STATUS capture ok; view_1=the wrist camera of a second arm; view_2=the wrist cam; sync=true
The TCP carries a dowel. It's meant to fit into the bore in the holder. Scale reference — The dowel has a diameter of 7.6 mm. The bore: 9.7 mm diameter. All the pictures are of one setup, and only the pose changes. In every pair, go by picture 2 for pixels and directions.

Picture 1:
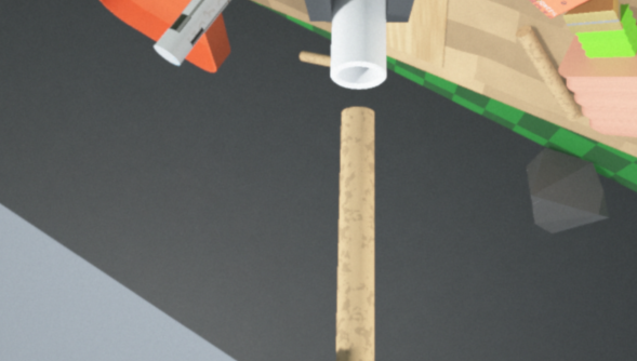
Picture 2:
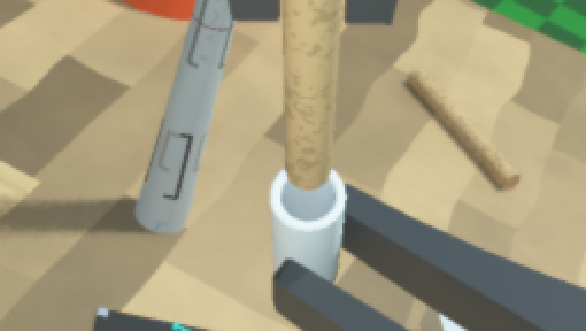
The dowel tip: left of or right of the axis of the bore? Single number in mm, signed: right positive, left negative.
0.0

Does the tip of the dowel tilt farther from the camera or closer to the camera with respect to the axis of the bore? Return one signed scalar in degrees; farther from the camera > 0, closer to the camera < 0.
0.0

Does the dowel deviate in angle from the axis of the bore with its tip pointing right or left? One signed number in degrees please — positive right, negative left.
0.0

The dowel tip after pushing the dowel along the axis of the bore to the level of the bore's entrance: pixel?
(307, 194)

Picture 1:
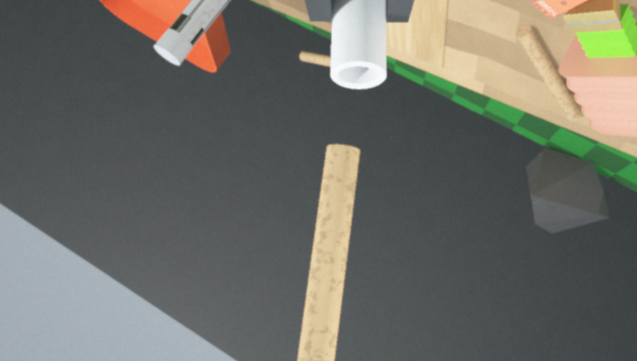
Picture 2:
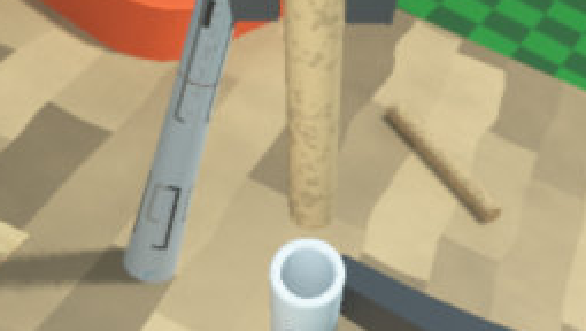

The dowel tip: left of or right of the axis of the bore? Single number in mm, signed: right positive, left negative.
0.2

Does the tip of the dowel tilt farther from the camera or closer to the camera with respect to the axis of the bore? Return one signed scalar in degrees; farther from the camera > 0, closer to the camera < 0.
-8.1

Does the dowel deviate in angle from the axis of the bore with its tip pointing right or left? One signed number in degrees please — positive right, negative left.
1.9

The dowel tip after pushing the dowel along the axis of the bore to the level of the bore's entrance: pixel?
(309, 253)

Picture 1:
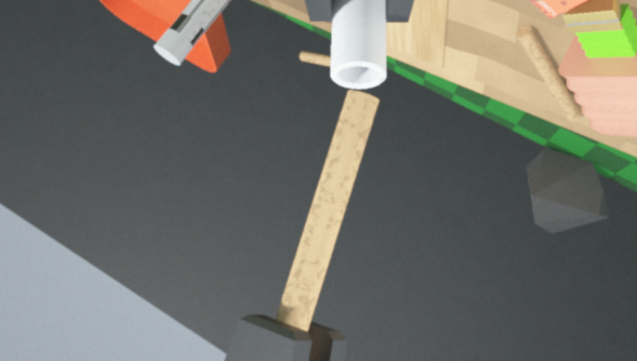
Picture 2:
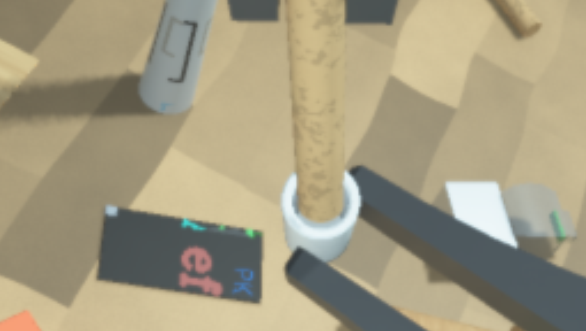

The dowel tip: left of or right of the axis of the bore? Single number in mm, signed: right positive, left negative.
-0.1

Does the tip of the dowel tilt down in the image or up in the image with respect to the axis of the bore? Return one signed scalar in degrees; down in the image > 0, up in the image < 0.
21.3

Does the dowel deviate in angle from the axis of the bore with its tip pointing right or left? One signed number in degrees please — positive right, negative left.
1.6

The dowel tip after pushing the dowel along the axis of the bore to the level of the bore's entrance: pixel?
(320, 208)
